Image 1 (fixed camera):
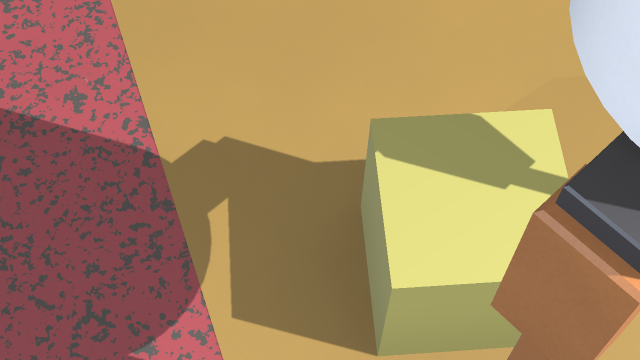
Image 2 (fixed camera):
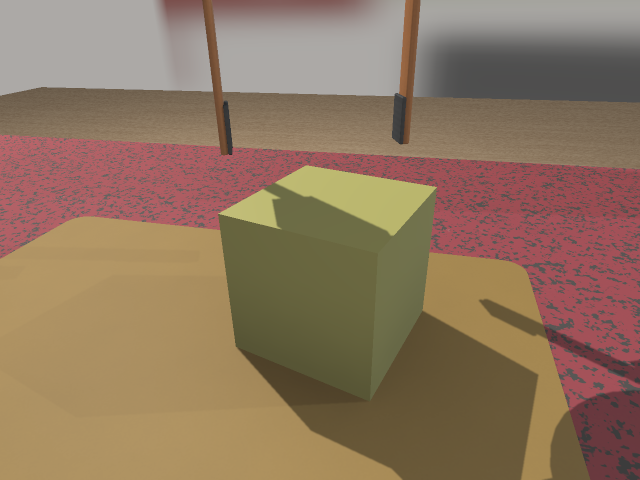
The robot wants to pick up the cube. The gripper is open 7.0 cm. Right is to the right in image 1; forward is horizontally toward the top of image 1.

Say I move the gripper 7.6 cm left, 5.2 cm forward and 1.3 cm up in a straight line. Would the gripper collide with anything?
No
